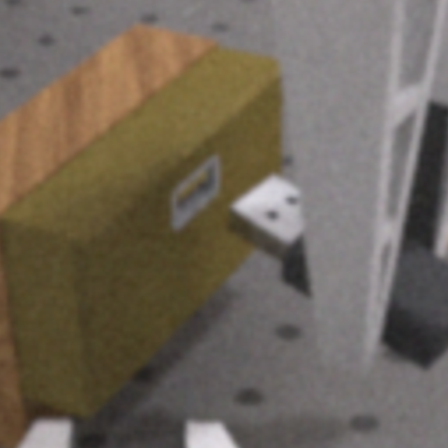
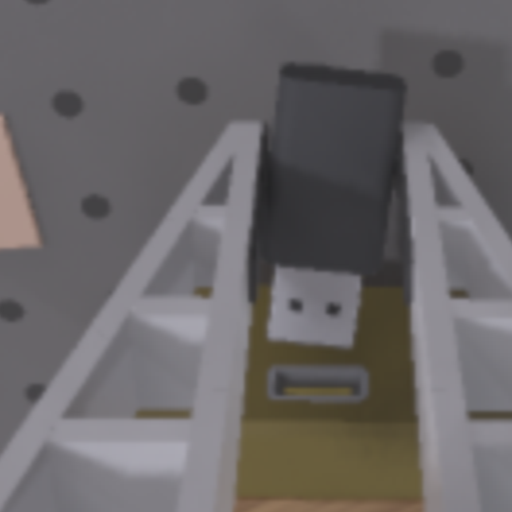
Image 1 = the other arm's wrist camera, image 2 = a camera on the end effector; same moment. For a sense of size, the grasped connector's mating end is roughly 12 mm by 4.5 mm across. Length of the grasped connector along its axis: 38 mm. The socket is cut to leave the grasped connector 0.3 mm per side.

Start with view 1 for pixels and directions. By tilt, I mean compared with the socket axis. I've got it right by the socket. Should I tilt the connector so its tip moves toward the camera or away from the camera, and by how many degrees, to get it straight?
Tip away from the camera, 2.7°
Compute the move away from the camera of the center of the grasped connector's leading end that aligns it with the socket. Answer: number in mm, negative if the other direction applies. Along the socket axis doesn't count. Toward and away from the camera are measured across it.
-0.8
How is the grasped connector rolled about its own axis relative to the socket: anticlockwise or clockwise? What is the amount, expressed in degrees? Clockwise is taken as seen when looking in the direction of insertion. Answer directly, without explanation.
0.3° anticlockwise
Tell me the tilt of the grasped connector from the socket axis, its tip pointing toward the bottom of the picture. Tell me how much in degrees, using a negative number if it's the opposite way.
-15.7
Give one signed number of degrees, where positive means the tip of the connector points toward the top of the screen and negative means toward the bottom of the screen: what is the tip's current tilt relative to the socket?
15.7
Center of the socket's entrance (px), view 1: (196, 192)
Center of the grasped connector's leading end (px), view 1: (249, 201)
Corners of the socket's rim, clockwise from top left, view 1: (175, 196), (215, 160), (215, 188), (176, 225)
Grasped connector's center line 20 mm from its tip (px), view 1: (354, 265)
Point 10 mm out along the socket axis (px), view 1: (251, 206)
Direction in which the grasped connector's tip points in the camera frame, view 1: [-0.77, -0.54, 0.34]
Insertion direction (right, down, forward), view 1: [-0.85, -0.30, 0.44]
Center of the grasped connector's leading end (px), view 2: (310, 337)
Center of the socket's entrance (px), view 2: (317, 383)
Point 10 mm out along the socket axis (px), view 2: (317, 330)
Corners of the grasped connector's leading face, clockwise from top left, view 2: (268, 325), (351, 334), (352, 348), (267, 340)
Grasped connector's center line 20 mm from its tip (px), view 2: (326, 205)
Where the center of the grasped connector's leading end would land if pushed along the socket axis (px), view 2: (310, 383)
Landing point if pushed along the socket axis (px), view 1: (199, 188)
